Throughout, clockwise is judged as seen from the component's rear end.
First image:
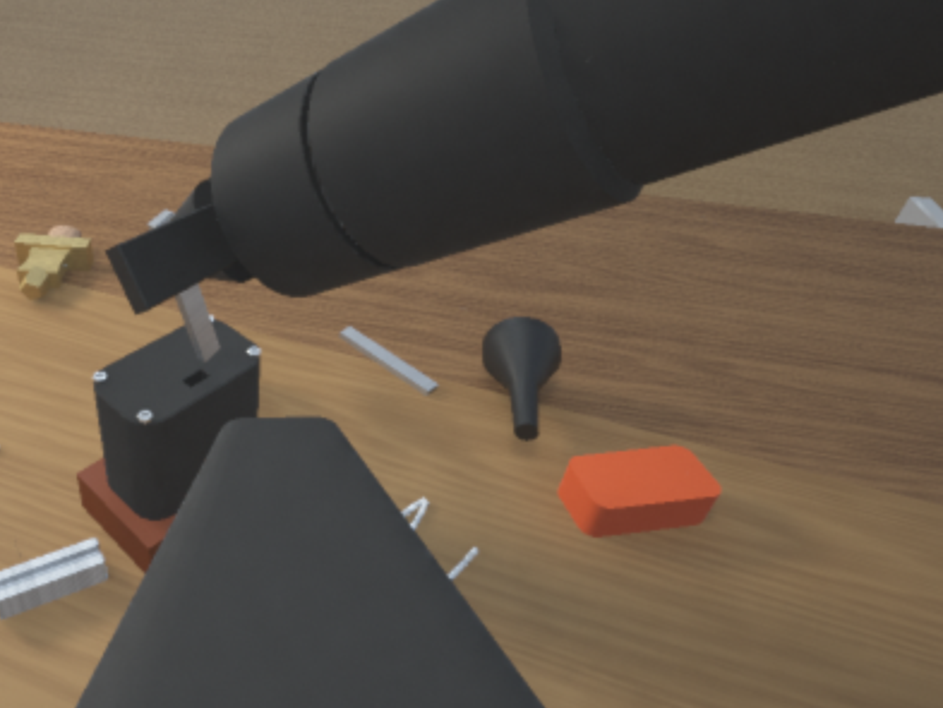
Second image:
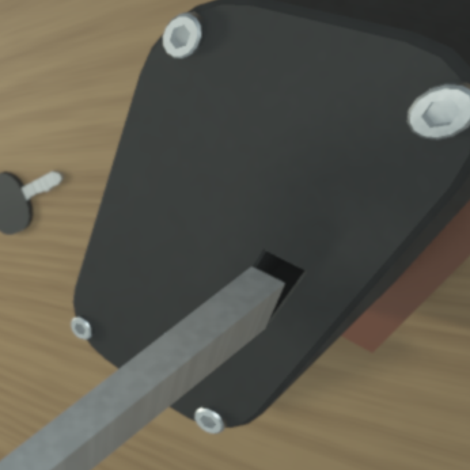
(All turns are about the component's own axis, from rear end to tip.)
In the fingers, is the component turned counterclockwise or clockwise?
Clockwise
